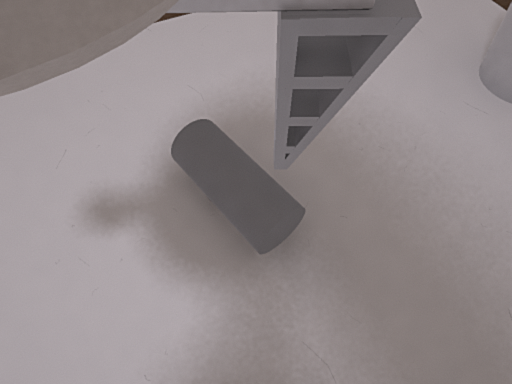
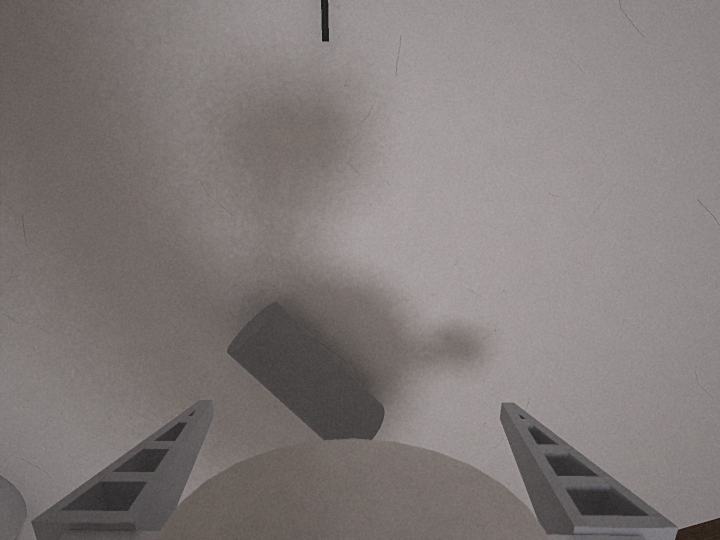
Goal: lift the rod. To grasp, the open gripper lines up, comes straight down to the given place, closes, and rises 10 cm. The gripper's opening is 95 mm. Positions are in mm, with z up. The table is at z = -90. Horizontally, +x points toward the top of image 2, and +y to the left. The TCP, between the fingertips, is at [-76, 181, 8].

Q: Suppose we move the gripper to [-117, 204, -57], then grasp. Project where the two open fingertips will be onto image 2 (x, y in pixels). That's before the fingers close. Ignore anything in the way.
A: [217, 395] and [407, 396]

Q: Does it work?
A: No
